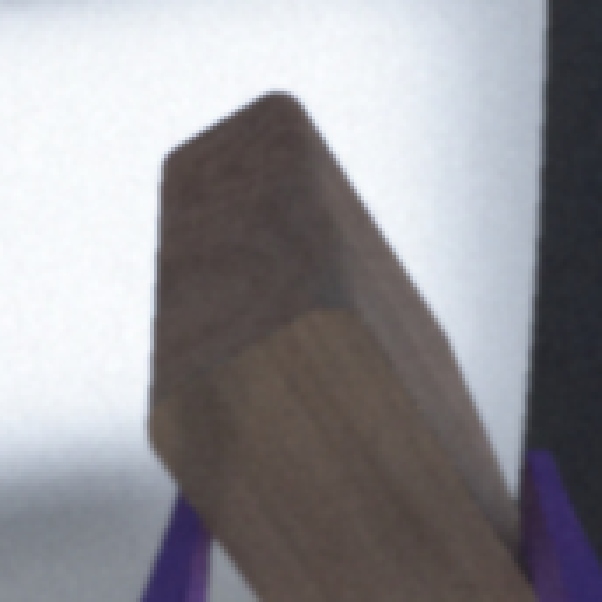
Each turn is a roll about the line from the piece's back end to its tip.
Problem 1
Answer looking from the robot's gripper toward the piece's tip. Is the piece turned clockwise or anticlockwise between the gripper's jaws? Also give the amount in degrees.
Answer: anticlockwise, 31 degrees
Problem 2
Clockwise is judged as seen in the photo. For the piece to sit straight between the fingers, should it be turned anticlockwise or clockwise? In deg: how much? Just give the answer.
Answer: clockwise, 31 degrees
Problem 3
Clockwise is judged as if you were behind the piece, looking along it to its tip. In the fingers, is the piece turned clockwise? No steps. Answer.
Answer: no
